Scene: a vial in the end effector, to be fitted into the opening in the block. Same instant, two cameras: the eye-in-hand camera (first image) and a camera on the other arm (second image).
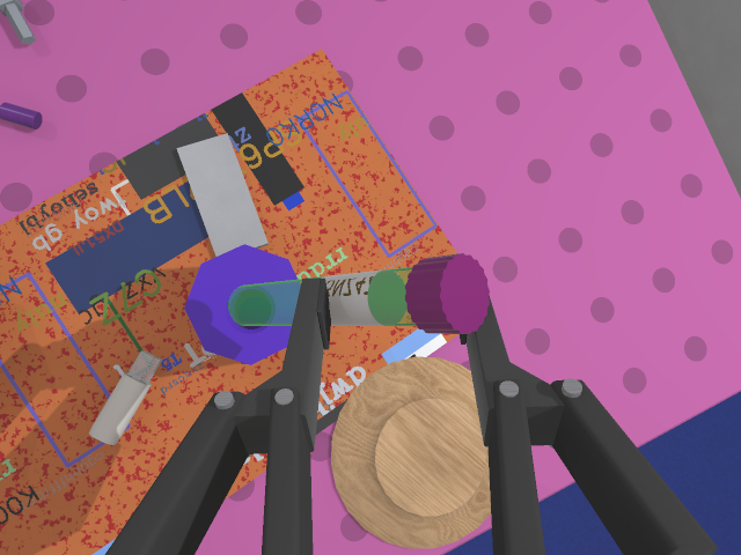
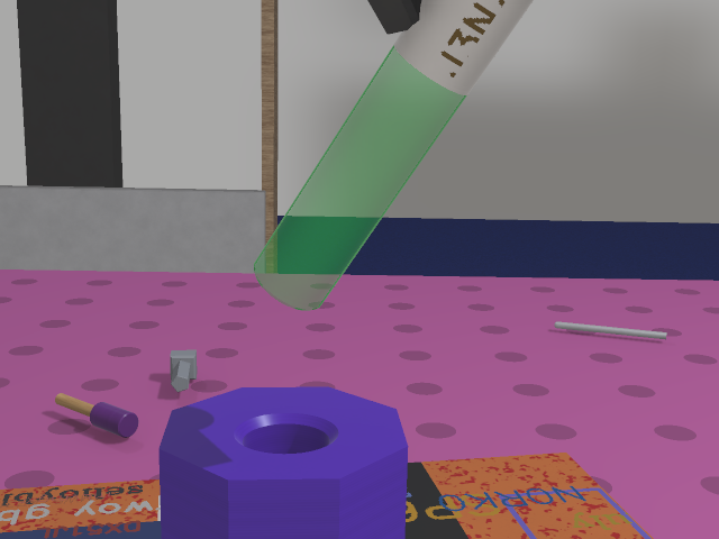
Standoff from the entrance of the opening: 34.6 mm
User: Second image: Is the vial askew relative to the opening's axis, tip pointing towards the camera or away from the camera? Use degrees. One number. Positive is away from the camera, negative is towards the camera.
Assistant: 18
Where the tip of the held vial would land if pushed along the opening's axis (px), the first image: [250, 309]
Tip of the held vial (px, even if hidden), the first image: [245, 305]
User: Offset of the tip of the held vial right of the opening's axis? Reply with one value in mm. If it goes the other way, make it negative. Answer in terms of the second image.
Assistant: -0.1
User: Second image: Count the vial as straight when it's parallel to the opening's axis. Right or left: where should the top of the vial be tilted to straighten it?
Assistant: left
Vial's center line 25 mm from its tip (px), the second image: [345, 198]
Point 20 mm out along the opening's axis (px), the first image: [247, 306]
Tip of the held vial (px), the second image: [286, 286]
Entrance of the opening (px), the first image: [250, 309]
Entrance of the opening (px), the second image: [286, 432]
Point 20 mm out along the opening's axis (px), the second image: [286, 349]
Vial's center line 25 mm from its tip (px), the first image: [278, 303]
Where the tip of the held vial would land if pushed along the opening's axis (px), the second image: [285, 432]
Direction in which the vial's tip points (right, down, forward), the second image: [-0.53, 0.75, 0.40]
